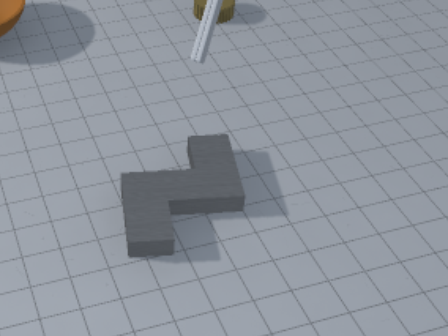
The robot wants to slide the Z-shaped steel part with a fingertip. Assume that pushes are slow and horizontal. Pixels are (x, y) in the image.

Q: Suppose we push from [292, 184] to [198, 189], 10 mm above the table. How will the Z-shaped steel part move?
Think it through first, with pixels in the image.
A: In the image, it goes mostly left.
The center of mass is at [181, 191].
The push's line passes through the center of mass.
Pushing left, through the center of mass, slides it with almost no turn.
Answer: It slides along with almost no turn.
